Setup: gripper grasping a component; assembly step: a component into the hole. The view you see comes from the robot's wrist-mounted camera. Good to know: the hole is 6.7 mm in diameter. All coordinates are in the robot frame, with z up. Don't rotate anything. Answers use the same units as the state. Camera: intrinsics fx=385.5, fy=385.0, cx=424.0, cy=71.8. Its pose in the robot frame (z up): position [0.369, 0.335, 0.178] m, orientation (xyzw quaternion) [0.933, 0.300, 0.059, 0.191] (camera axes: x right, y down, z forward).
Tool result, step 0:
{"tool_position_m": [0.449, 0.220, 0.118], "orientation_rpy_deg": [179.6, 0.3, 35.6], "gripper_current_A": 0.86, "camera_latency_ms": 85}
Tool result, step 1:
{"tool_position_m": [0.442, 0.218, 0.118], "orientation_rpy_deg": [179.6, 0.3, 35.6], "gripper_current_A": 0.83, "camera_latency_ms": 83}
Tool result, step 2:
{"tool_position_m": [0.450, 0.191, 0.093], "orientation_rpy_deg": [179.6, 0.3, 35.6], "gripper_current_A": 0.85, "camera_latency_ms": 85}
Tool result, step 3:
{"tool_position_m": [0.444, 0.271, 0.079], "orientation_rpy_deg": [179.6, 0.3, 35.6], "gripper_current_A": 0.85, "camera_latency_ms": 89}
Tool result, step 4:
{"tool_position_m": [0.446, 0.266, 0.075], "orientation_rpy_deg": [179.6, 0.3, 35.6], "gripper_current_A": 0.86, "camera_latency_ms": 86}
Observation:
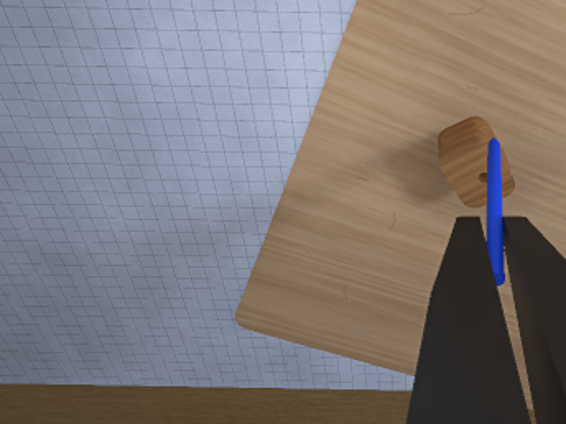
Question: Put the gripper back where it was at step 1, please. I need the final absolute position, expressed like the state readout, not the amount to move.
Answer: [0.442, 0.218, 0.118]

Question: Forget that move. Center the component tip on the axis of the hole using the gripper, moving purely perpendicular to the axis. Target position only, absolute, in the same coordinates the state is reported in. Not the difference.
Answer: [0.459, 0.244, 0.075]

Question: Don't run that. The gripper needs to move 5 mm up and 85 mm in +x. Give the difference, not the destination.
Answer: [0.085, 0.000, 0.005]
